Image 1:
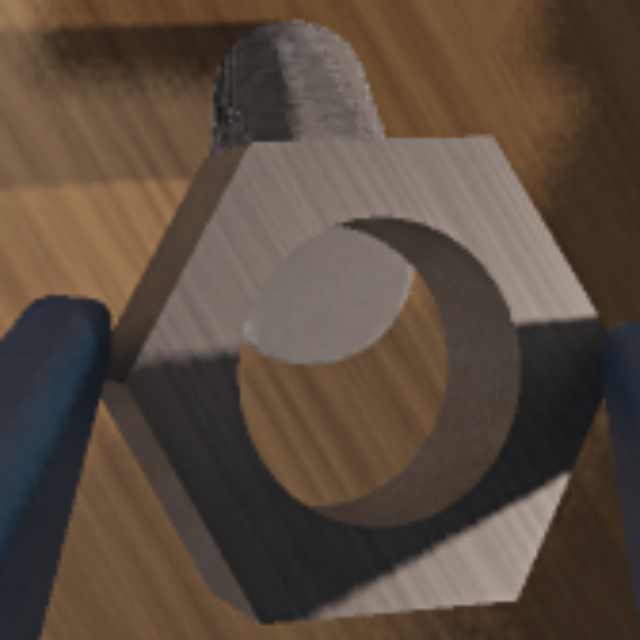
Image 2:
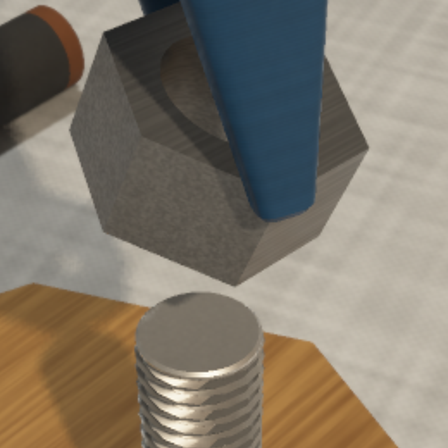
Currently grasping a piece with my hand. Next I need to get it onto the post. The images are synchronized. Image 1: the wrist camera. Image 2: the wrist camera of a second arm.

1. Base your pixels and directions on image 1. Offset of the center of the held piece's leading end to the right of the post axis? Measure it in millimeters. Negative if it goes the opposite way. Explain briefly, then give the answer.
Leading end at [321, 362], post at [311, 263]
Gap along the axis ≈ 21.0 mm
Pushed straight on, it lands at [309, 263]
Its miss has a component of 2.3 px to the left
Scale that way ≈ 13.62 px/mm
Offset = 2.3 / 13.62 = 0.2 mm
Answer: -0.2
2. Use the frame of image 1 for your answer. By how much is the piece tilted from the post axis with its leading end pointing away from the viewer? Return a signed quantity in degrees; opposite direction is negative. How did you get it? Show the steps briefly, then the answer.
Leading end at [321, 362]
10 mm back along its center line: [365, 367]
If it were straight, that would be at [329, 422]
The difference has a component of 45.1 px toward the viewer
At about 16.91 px/mm, that's 45.1 / 16.91 = 2.7 mm
Its back end leans asin(2.7 / 10) = 16° that way, so its leading end points away from the viewer
Answer: 16
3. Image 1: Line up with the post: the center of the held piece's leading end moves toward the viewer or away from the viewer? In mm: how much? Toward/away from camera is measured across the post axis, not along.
0.1 mm away
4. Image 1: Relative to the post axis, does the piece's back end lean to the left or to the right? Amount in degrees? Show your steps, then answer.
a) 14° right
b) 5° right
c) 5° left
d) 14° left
Leading end at [321, 362]
10 mm back along its center line: [365, 367]
If it were straight, that would be at [329, 422]
The difference has a component of 42.7 px to the right
At about 17.12 px/mm, that's 42.7 / 17.12 = 2.5 mm
Its back end leans asin(2.5 / 10) = 14° that way, so its leading end points to the left
Answer: a
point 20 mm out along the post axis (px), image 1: [323, 358]
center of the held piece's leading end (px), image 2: [194, 185]
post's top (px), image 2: [198, 330]
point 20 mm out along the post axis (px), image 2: [194, 194]
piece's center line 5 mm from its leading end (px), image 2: [209, 152]
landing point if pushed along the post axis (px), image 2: [198, 329]
